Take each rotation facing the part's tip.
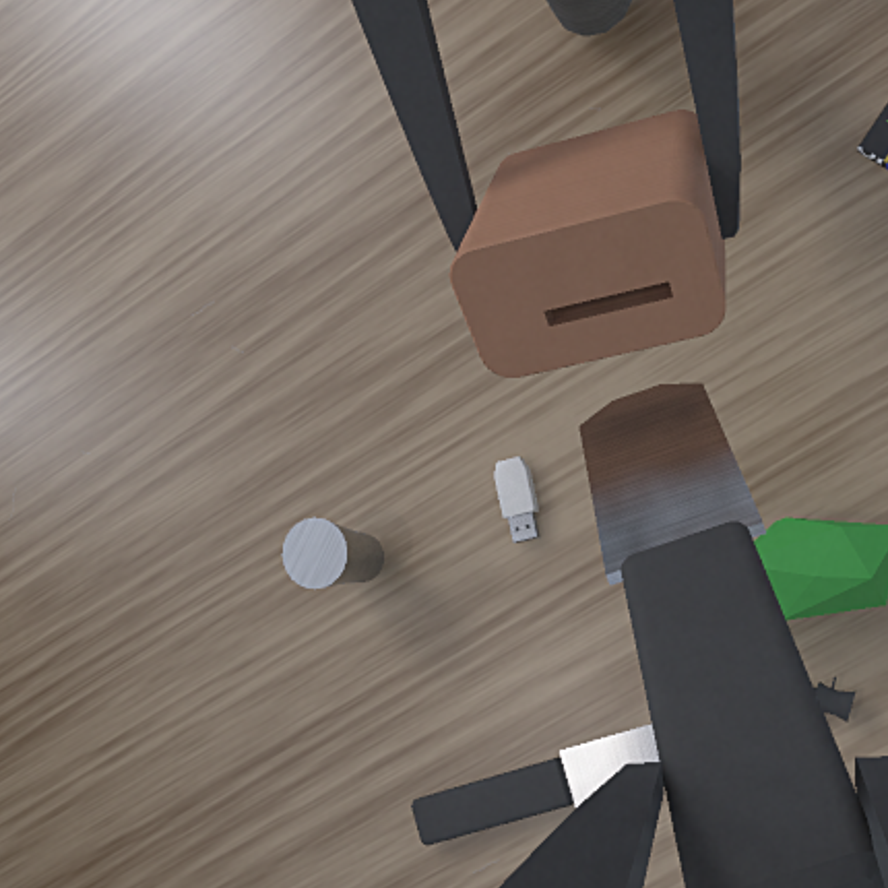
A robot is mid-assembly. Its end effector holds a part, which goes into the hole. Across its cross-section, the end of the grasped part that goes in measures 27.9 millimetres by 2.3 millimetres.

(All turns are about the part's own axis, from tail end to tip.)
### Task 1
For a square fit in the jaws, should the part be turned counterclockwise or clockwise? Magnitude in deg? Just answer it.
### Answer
Counterclockwise, 12°
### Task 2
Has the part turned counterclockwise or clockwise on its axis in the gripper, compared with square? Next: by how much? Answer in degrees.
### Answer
Clockwise, 12°
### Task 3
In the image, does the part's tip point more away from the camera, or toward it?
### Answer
Away
